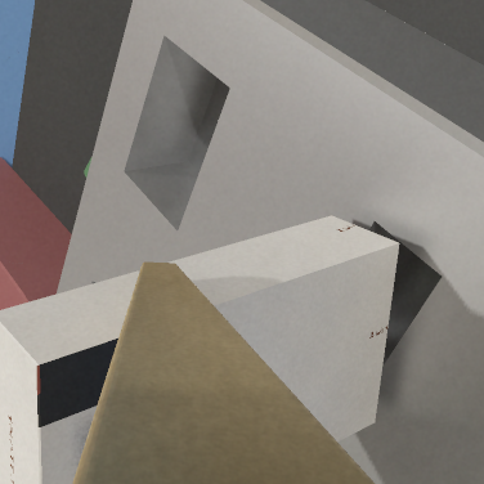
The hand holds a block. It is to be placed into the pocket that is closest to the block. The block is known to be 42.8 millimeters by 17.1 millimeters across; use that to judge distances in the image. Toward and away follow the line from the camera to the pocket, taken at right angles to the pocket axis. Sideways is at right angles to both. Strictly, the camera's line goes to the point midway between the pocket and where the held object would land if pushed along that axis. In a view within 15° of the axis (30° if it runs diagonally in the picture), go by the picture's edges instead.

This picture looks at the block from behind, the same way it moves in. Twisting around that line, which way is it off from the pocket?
Counterclockwise.
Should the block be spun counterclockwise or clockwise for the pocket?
Clockwise
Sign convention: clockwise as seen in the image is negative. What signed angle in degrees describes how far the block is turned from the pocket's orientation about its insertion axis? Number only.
20
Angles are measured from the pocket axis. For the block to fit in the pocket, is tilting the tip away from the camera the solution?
Yes
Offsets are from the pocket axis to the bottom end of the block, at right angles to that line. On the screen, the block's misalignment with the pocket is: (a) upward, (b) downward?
(a) upward
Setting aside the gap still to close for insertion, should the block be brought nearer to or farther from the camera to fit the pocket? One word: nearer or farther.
farther
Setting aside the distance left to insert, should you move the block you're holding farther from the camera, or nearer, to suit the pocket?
Farther
